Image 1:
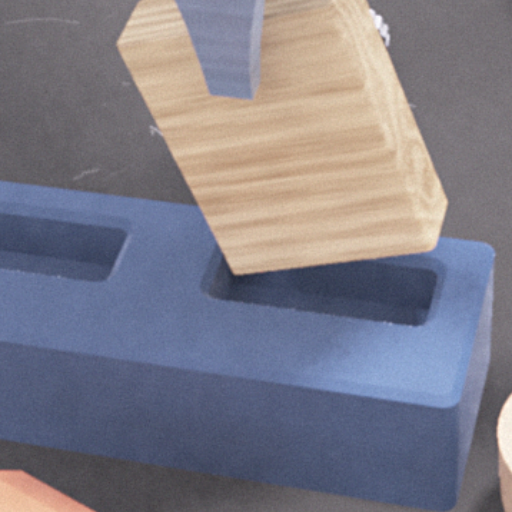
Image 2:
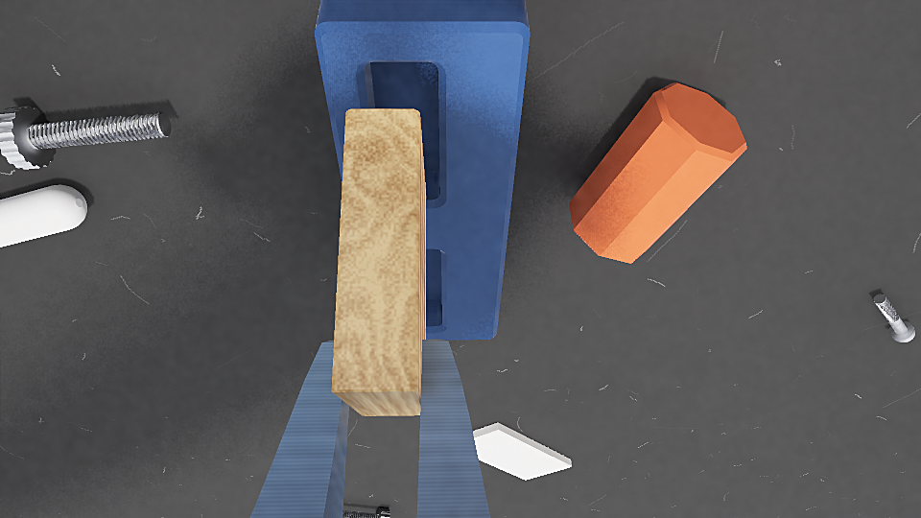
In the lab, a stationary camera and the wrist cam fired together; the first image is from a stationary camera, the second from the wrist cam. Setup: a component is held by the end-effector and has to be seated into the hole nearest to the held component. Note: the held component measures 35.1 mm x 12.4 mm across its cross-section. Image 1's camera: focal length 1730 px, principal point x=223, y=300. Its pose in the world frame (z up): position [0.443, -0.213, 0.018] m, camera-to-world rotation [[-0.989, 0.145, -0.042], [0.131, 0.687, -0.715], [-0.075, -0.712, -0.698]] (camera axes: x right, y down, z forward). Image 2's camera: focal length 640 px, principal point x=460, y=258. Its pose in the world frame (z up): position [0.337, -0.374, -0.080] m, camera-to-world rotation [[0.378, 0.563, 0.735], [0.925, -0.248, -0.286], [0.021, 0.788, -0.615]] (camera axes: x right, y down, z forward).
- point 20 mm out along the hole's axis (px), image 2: x=402, y=217
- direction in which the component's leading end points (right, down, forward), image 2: [-0.01, -0.94, 0.33]
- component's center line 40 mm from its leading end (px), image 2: x=386, y=367
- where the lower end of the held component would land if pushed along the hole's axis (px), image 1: x=340, y=269
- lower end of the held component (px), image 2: x=391, y=158

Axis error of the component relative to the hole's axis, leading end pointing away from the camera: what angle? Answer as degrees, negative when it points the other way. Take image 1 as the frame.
-5

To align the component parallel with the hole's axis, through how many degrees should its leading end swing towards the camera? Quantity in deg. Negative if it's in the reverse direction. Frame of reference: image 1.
-5
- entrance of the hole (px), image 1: x=322, y=277
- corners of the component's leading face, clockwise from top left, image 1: x=251, y=226, x=449, y=199, x=434, y=251, x=232, y=276
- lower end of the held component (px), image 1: x=339, y=238
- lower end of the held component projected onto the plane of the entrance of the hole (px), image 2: x=392, y=134
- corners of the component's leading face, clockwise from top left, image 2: x=344, y=107, x=419, y=107, x=426, y=196, x=369, y=197
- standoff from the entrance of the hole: 6.9 mm

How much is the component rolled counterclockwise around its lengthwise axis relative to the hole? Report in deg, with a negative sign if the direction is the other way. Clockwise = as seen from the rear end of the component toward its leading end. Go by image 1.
0

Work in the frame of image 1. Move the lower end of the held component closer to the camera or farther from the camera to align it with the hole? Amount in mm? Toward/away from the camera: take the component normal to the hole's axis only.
closer, 1.8 mm
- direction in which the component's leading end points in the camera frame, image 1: [0.38, 0.72, 0.58]
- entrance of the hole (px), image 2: x=405, y=143
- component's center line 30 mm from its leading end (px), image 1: x=271, y=91

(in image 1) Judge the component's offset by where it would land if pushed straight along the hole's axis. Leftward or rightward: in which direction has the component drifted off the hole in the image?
Rightward

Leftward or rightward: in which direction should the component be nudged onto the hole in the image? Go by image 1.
Leftward
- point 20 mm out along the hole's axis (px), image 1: x=318, y=184

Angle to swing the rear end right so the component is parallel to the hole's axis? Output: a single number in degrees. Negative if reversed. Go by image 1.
18

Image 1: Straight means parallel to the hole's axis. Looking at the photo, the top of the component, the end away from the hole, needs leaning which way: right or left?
right
